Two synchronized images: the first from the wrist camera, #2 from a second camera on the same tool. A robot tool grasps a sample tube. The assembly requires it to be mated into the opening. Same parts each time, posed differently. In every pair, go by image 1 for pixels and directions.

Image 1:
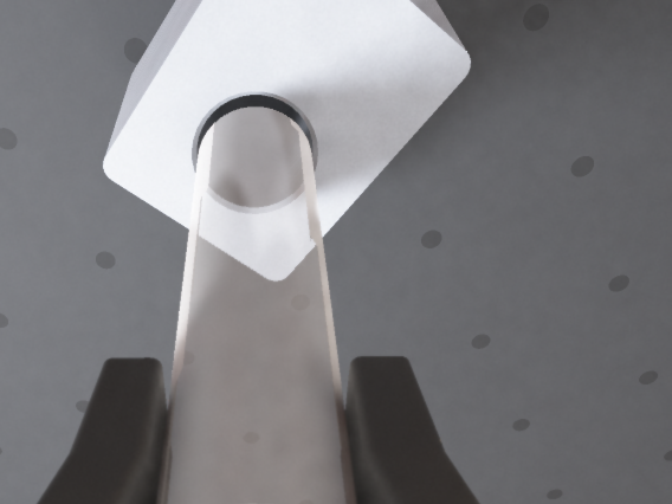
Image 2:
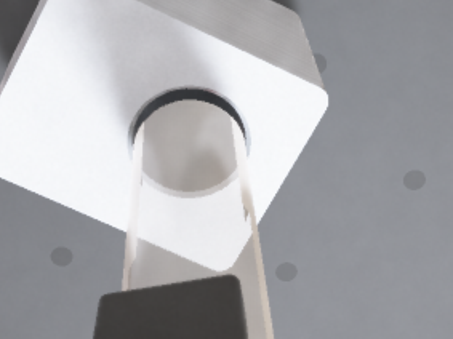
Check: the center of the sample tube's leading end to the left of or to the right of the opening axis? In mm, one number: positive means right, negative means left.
0.0
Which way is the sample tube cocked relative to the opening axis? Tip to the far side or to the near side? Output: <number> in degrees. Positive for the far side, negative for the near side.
0
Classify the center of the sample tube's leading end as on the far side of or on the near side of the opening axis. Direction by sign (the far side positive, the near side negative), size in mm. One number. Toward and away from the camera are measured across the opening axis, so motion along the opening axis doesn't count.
0.0
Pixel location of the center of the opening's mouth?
(254, 156)
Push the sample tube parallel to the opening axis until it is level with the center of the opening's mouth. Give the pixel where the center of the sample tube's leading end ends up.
(254, 156)
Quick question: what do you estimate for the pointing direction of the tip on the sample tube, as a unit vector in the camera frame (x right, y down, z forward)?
[0.02, -0.69, 0.73]
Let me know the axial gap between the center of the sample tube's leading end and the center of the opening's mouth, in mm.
3.6

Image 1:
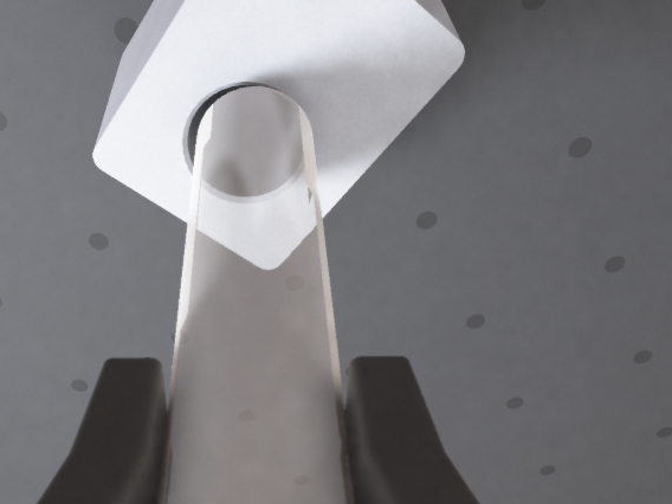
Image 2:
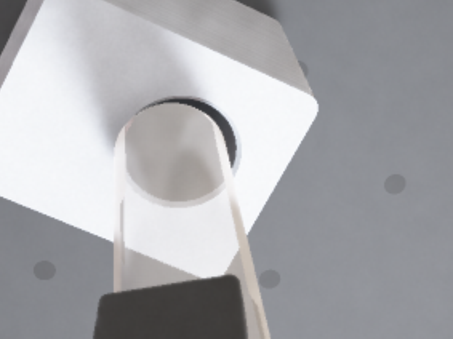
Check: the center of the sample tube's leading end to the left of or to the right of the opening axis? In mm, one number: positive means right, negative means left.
2.1
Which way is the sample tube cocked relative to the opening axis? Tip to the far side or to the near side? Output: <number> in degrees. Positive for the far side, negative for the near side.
0
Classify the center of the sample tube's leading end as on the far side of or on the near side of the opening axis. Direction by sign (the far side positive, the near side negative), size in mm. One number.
-2.4
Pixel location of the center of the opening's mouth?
(246, 146)
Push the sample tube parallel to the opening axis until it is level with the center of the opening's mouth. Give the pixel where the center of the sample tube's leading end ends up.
(254, 136)
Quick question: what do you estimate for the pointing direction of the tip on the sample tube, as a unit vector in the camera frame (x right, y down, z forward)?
[0.02, -0.73, 0.69]
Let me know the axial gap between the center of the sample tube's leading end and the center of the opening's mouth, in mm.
3.2

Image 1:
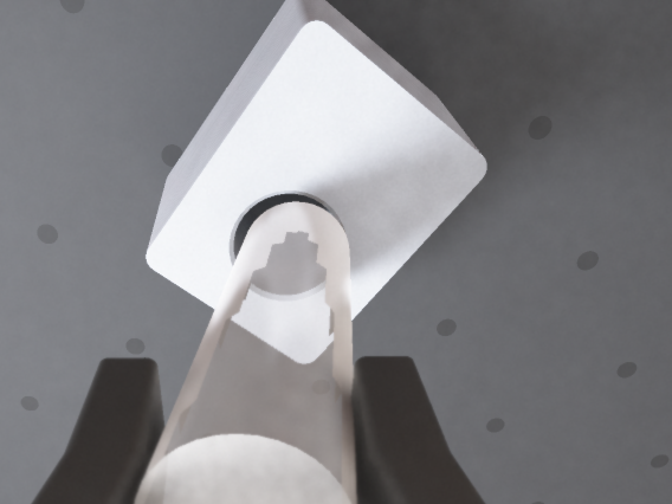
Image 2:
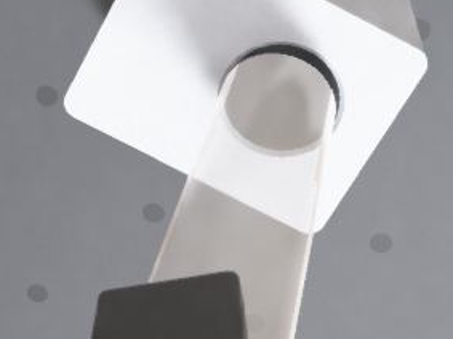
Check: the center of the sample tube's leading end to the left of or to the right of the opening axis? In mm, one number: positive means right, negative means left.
2.0
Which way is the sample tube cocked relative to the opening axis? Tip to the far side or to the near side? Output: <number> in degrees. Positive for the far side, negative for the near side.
9
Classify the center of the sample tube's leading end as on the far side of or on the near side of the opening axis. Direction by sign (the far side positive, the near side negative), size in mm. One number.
-0.1
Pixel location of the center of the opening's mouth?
(287, 248)
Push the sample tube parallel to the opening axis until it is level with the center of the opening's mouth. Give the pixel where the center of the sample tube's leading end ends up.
(295, 247)
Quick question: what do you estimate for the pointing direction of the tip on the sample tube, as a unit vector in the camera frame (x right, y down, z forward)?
[0.12, -0.48, 0.87]
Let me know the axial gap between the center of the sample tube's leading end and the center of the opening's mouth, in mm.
4.9

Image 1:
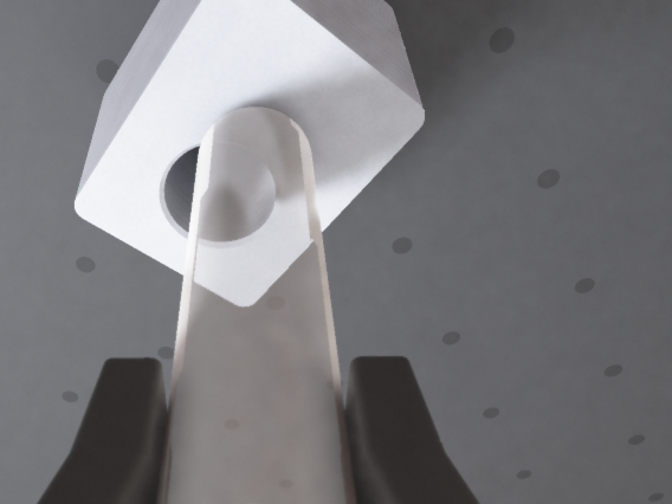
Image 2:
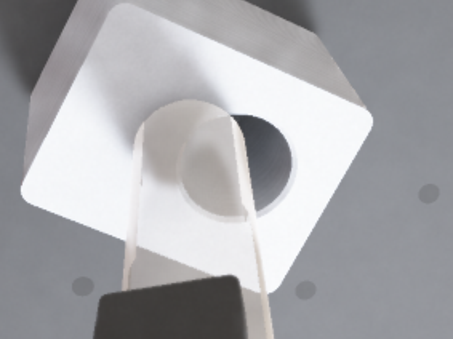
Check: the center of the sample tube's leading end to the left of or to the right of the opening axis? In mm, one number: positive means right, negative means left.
8.4
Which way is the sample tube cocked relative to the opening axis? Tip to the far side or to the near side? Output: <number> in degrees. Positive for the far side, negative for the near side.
5
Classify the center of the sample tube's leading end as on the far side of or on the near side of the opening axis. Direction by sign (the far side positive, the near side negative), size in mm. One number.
-11.4
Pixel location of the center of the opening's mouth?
(219, 197)
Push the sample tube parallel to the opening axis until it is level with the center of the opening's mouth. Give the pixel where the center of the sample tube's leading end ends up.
(254, 157)
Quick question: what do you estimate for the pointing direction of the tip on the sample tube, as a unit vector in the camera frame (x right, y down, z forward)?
[0.02, -0.69, 0.73]
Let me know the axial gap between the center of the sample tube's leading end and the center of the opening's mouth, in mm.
2.4
